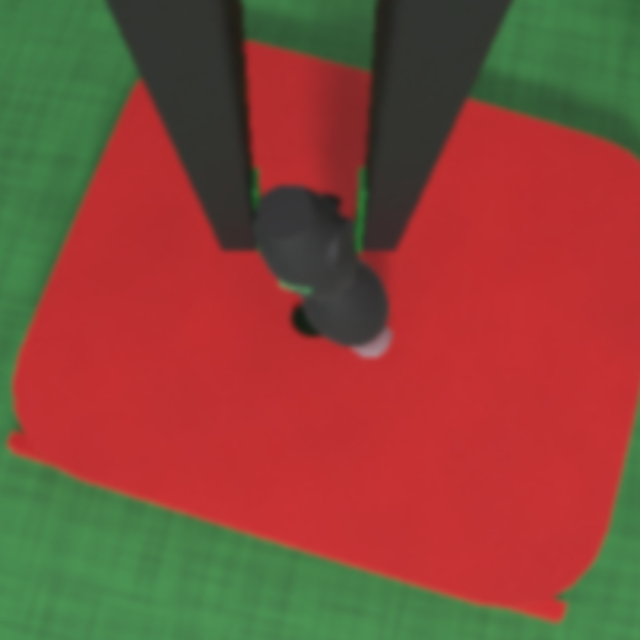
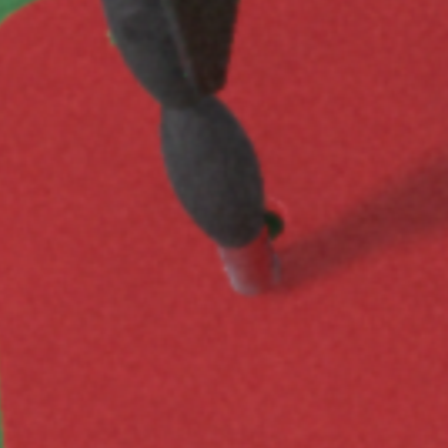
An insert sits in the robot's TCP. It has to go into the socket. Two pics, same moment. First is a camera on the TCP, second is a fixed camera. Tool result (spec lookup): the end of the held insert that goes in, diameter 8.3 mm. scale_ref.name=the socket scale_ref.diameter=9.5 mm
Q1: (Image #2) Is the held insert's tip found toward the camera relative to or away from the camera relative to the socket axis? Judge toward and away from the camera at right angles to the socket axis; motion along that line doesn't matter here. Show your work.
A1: Image #2: lower end at [257, 276], socket at [257, 220]
Image #1: lower end at [369, 336], socket at [314, 314]
Let g be the gap along the axis, d the offset away from image #2's camera, and s the offset to the right in image #2
s ≈ -0.8 mm
In image #2 it looks -9.0 mm out along the axis: 0.58 g + 0.82 d = -9.0
In image #1 it looks 10.8 mm across the axis (right is positive): -0.94 d + 0.35 s = 10.8
Solving: g = 1.1 mm, d = -11.8 mm
=> Toward
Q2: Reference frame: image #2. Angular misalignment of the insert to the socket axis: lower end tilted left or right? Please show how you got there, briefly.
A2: Lower end at [257, 276]
50 mm back along its center line: [171, 64]
If it were straight, that would be at [242, 88]
The difference has a component of 69.8 px left
At about 6.67 px/mm, that's 69.8 / 6.67 = 10.5 mm
Its back end leans asin(10.5 / 50) = 12° that way, so its lower end points right
=> Right
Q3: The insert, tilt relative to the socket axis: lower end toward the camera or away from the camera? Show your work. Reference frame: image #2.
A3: Lower end at [257, 276]
50 mm back along its center line: [171, 64]
If it were straight, that would be at [242, 88]
The difference has a component of 35.6 px away from the camera
At about 5.3 px/mm, that's 35.6 / 5.3 = 6.7 mm
Its back end leans asin(6.7 / 50) = 8° that way, so its lower end points toward the camera
=> Toward
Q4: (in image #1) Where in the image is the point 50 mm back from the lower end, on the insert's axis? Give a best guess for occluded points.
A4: [320, 263]
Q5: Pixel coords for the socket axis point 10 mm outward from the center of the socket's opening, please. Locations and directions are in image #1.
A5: [314, 294]
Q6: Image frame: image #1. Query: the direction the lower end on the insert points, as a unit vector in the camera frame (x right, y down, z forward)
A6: [0.20, 0.16, 0.97]
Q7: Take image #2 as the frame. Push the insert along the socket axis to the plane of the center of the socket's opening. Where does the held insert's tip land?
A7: [257, 280]
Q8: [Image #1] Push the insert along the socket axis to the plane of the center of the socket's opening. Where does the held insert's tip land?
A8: [369, 338]
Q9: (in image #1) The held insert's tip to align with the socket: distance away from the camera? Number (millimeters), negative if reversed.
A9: 4.2
